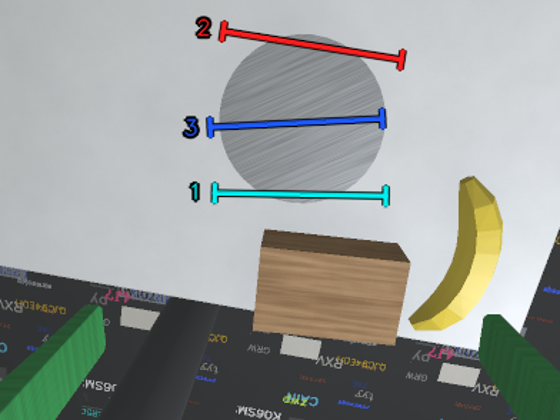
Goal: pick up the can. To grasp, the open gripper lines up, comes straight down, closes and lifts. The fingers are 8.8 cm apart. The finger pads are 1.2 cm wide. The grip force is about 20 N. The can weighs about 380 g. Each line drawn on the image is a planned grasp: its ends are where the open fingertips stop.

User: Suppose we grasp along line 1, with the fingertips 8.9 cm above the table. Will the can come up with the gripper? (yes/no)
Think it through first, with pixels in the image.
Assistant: Open fingertips: (214, 193) and (385, 196)
Way in: clear.
The fingers overlap it by 2.1 cm from their tips.
They meet a corner or a slope.
That's too steep for friction to hold.
Answer: no
